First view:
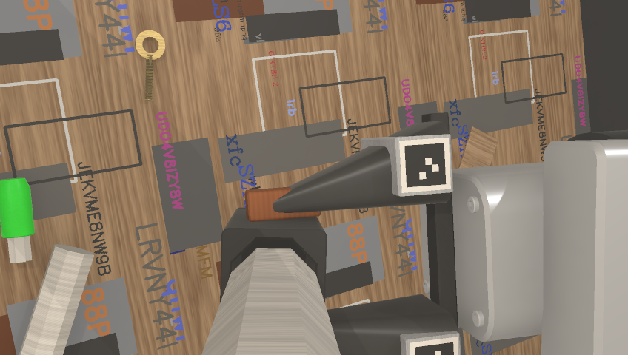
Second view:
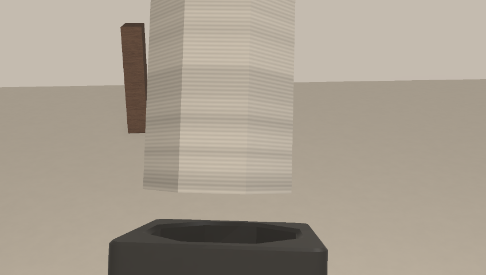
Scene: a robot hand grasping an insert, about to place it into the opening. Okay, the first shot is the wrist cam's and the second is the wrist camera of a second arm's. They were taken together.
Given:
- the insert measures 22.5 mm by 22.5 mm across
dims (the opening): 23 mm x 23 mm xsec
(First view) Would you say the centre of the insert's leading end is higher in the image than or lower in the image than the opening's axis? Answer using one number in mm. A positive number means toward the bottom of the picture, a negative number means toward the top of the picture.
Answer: +1
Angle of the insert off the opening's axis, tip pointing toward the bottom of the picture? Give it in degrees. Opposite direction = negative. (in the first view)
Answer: 0
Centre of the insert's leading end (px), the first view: (273, 290)
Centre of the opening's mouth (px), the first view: (273, 281)
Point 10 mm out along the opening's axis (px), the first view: (273, 289)
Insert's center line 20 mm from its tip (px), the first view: (272, 310)
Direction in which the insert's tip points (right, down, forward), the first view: [-0.06, -0.05, 1.00]
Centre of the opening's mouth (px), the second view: (225, 230)
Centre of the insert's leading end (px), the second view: (219, 189)
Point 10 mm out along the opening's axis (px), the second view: (227, 168)
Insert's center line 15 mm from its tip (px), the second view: (222, 97)
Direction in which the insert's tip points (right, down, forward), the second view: [-0.03, 1.00, -0.07]
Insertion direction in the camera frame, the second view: [-0.02, 1.00, -0.06]
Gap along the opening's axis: 6 mm
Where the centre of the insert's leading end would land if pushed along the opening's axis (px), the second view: (218, 230)
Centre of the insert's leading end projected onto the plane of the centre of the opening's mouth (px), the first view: (273, 285)
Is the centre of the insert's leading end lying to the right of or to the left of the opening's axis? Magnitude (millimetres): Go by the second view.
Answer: 1 mm left
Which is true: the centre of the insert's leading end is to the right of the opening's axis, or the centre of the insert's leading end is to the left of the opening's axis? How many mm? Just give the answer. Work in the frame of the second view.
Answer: 1 mm left
